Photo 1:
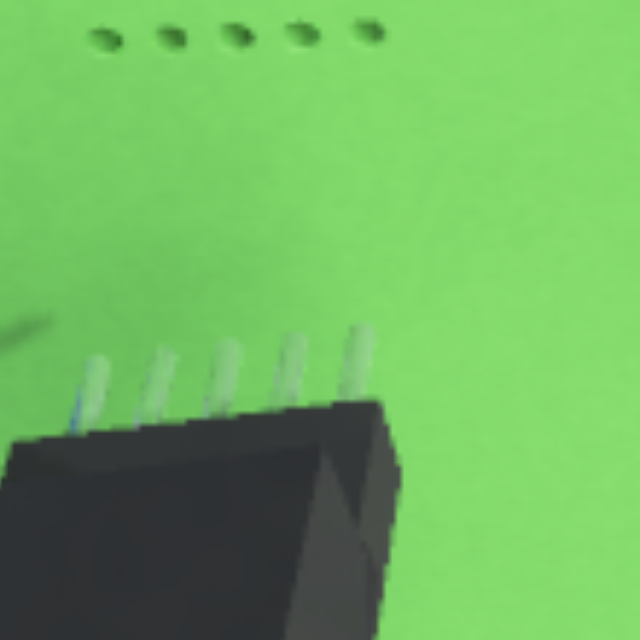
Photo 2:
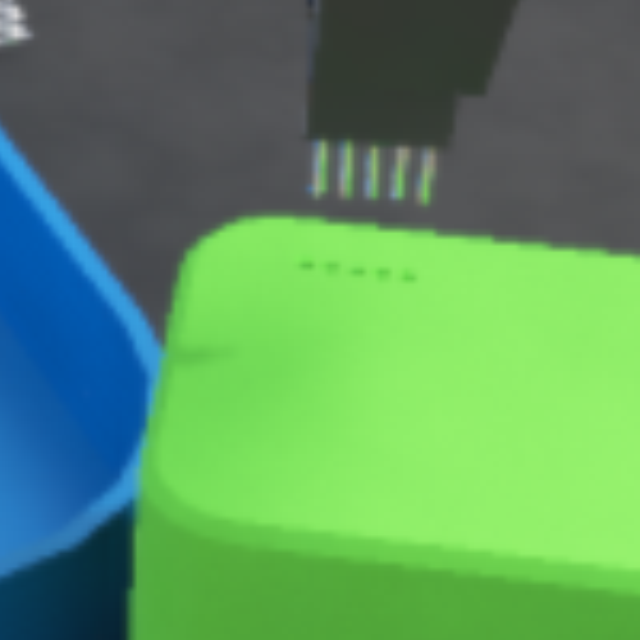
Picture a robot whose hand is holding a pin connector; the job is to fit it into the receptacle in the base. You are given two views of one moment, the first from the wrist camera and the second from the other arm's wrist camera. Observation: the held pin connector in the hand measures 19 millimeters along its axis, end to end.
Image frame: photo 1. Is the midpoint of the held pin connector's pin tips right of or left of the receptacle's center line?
right
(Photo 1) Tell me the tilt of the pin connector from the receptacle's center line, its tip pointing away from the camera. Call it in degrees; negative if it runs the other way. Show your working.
If it were straight, the pin connector would be seen about 47° from end-on
It's seen about 39° from end-on
Its tail end leans 47 - 39 = 8° towards the camera, so its tip points away from the camera
Final answer: 8
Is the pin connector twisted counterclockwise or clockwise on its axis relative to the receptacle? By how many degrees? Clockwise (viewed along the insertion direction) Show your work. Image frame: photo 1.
Across its tip, its midline runs from [86, 366] to [374, 331]
Matched to the receptacle, that would run from [82, 352] to [377, 345]
So it's rolled about 7° counterclockwise
Final answer: counterclockwise, 7 degrees
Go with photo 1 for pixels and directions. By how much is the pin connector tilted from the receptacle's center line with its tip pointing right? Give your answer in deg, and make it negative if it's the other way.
2
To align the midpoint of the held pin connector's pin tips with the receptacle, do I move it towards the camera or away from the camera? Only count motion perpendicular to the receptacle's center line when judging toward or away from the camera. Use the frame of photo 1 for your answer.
towards
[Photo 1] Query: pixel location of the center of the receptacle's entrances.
[235, 39]
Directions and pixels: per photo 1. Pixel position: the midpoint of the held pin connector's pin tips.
[229, 349]
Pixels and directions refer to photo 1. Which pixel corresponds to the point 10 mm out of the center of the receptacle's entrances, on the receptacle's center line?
[201, 224]
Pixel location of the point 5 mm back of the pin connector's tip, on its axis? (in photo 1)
[210, 435]
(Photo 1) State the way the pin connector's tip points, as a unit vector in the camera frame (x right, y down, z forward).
[0.13, -0.68, 0.72]
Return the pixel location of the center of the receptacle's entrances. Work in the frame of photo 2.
[356, 269]
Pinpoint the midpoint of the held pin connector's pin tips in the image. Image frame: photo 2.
[369, 195]
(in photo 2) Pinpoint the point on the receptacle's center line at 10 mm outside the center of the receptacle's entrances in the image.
[365, 186]
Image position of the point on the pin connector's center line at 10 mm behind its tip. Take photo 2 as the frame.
[381, 100]
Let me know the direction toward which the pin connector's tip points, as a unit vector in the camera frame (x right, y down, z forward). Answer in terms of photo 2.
[-0.07, 0.87, 0.49]
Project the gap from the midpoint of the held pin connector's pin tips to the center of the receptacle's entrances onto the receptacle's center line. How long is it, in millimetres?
12.1 mm
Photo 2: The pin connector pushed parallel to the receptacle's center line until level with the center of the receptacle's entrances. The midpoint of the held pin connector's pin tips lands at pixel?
[359, 296]
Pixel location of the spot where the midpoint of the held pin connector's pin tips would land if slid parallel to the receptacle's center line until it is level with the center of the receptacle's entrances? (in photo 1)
[268, 123]
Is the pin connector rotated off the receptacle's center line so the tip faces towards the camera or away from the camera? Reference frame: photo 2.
towards
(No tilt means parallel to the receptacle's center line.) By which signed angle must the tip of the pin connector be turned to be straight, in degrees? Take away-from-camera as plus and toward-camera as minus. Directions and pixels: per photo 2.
+8°
